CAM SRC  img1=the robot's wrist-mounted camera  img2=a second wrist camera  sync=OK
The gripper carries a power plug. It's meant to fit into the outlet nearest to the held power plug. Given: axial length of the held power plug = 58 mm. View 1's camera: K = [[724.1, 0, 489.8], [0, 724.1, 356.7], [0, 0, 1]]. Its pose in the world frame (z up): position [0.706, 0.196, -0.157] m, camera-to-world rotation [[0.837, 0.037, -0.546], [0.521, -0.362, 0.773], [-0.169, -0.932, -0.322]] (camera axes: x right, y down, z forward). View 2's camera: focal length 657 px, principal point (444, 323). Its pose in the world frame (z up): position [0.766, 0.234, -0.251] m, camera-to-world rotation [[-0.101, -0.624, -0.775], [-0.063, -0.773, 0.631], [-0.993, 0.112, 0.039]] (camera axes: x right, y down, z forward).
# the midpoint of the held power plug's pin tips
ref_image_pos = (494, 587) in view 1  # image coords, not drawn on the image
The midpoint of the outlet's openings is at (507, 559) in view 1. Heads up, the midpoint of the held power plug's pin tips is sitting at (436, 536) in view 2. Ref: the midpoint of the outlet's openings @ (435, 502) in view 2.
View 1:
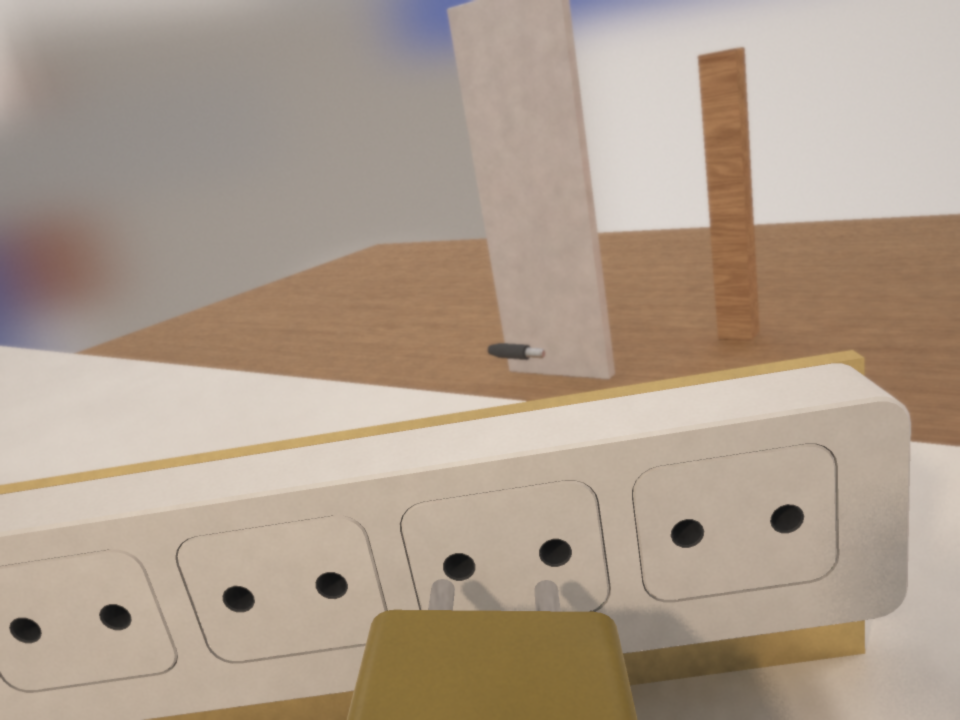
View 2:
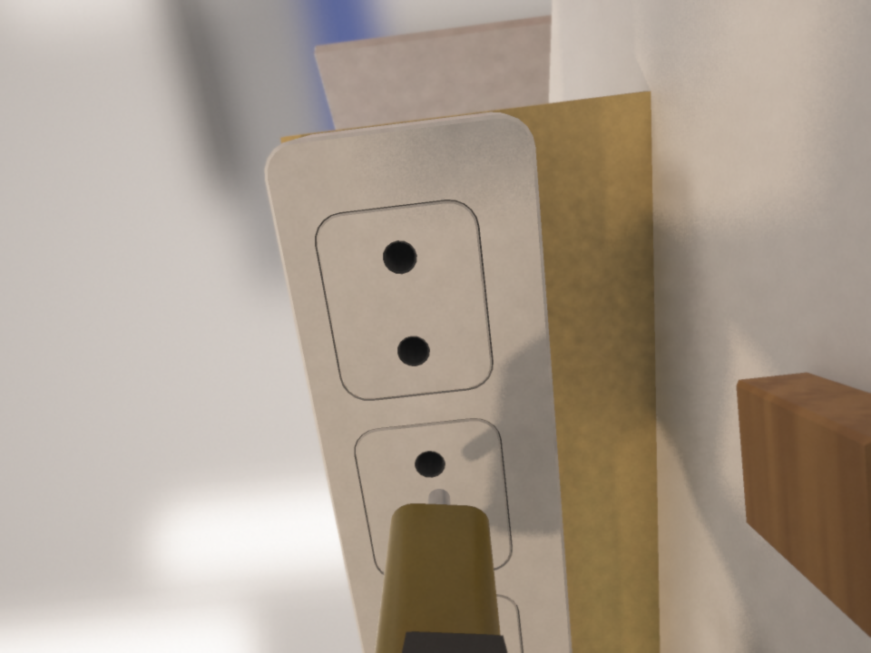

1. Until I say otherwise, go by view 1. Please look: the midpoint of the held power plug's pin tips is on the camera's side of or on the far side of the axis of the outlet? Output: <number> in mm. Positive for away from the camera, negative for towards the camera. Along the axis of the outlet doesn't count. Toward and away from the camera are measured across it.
0.4
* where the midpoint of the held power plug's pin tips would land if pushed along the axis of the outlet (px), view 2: (437, 512)
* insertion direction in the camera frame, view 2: [0.00, -0.33, 0.95]
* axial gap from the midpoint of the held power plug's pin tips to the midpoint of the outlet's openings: 8.0 mm
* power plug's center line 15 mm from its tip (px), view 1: (493, 644)
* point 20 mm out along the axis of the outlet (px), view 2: (434, 565)
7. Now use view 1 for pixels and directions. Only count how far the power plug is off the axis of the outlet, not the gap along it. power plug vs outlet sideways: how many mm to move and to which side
2.5 mm, right
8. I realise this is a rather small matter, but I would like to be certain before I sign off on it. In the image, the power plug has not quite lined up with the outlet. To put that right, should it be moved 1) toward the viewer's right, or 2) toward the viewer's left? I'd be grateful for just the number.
1
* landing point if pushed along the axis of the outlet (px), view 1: (494, 562)
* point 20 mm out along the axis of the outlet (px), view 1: (509, 630)
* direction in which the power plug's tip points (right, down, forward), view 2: [0.00, -0.34, 0.94]
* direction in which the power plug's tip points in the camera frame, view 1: [0.02, -0.33, 0.94]
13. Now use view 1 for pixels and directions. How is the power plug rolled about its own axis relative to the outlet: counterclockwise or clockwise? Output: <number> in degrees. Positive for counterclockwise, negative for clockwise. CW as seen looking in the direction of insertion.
-9.7
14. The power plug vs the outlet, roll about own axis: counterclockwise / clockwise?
clockwise
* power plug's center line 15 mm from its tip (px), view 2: (436, 589)
